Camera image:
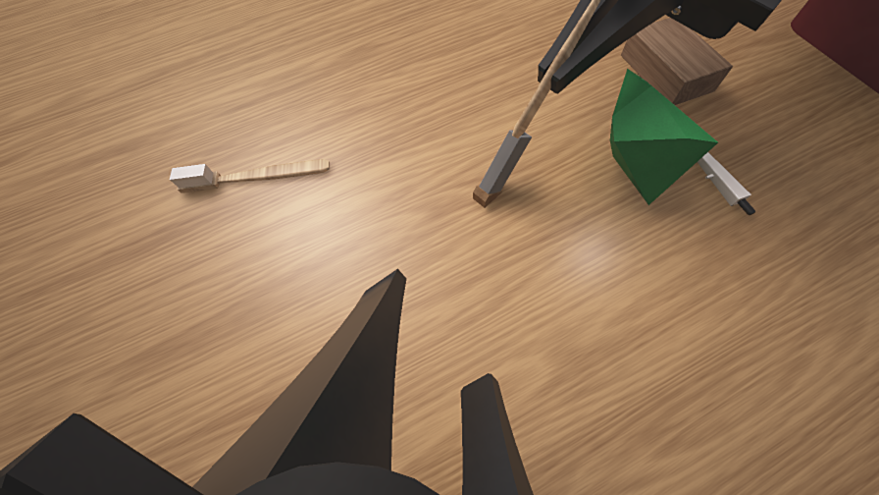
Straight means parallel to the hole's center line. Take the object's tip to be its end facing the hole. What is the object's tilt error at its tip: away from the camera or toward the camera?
The tip is off by 11° toward the camera.
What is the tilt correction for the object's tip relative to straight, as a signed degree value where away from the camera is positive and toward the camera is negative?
+11°
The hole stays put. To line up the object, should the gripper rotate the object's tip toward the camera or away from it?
Rotate the tip 11° away from the camera.
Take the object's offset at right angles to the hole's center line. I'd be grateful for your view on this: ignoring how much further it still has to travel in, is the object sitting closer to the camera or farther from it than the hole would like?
closer
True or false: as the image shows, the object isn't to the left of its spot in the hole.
False
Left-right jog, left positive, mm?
-2 mm
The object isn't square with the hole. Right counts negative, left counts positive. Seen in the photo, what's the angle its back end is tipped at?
-2°
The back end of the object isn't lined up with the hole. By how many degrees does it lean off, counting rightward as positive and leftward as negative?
+2°
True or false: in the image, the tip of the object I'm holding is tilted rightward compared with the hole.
False
